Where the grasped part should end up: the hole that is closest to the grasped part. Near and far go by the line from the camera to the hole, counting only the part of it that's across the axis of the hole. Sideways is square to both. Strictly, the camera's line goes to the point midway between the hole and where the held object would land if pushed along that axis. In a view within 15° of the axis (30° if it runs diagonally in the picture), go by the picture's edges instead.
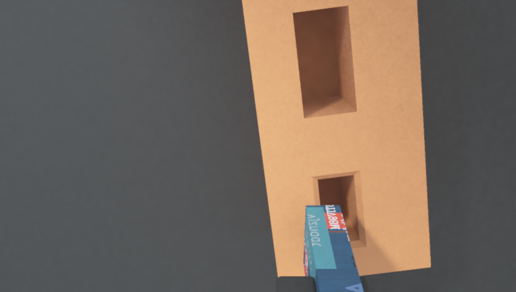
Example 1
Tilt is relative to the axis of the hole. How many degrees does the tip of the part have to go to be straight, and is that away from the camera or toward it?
9°, away from the camera
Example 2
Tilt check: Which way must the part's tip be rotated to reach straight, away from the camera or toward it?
The tip must be rotated 9° away from the camera.
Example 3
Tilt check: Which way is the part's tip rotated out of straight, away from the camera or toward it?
The tip is rotated 9° toward the camera.
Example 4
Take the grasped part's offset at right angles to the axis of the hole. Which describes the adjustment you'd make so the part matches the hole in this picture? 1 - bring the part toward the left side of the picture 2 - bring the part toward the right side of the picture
2
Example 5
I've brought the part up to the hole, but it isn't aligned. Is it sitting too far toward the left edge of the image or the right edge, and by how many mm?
The left edge, 7.6 mm
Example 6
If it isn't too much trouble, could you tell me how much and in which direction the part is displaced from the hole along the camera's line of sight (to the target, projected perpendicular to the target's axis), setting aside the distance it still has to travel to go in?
2.2 mm away from the camera
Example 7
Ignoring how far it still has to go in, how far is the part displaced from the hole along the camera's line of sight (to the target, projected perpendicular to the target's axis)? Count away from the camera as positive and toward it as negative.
+2.2 mm
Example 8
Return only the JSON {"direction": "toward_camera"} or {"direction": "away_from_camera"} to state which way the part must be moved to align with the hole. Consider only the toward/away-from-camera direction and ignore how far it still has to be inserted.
{"direction": "toward_camera"}
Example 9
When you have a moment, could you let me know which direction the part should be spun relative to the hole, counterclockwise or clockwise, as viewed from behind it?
Counterclockwise
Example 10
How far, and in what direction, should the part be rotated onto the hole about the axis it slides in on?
7 degrees counterclockwise
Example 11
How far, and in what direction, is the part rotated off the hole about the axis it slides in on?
7 degrees clockwise
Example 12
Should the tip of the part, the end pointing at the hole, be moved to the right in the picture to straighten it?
No
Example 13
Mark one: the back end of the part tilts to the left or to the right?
left
